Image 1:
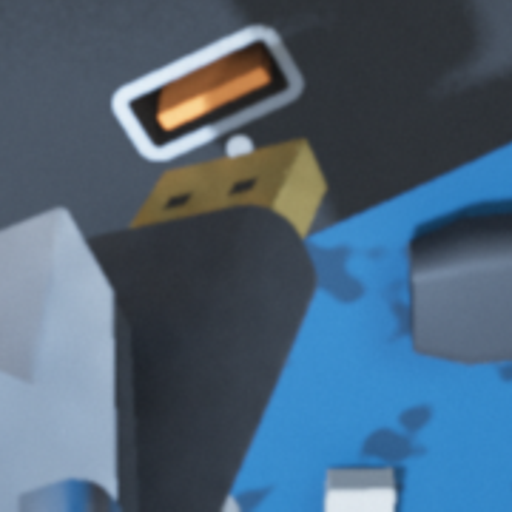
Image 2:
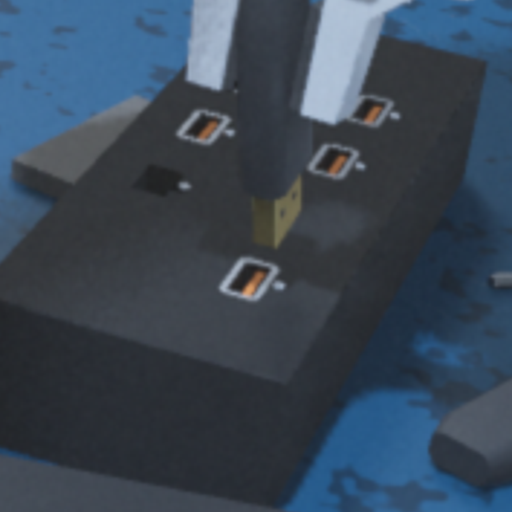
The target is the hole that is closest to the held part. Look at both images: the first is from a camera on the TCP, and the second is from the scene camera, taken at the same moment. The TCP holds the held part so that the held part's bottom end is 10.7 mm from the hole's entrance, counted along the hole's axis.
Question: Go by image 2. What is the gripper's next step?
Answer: Tilt the held part's tail end 8° right and 13° farther from the camera, pivoting on its tip. Roll it 5° counterclockwise, as seen from its tail end. Shift the held part 3.3 mm left and 1.3 mm closer to the camera. Then slide it straight in.
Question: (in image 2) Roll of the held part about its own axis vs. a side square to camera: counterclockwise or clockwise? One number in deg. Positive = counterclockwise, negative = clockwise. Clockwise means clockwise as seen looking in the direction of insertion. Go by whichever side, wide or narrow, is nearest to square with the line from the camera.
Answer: -23
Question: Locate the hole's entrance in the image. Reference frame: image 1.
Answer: (207, 94)
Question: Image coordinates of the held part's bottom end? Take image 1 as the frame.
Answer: (244, 179)
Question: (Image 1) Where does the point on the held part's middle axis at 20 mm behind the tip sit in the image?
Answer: (156, 339)
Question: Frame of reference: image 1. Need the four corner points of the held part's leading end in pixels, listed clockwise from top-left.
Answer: (163, 170), (305, 135), (328, 187), (186, 219)
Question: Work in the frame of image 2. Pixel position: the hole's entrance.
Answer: (249, 278)
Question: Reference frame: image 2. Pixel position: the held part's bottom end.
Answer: (277, 226)
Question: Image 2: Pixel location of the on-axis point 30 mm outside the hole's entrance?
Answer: (274, 127)
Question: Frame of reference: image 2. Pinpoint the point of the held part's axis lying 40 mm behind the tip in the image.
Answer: (273, 38)
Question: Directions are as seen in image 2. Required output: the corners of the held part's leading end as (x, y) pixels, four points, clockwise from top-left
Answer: (278, 204), (301, 209), (276, 249), (252, 243)
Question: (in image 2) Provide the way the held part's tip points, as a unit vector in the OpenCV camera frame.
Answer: [0.04, 0.77, 0.64]
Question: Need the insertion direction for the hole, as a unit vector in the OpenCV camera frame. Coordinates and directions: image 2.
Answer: [-0.13, 0.87, 0.47]
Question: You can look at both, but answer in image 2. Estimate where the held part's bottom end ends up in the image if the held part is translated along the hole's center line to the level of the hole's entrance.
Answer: (268, 278)
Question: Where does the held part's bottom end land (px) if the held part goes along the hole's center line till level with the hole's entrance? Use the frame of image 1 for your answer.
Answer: (246, 113)
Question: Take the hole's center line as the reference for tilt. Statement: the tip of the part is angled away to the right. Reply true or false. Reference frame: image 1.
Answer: true
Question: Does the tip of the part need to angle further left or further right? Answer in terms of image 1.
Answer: Further left
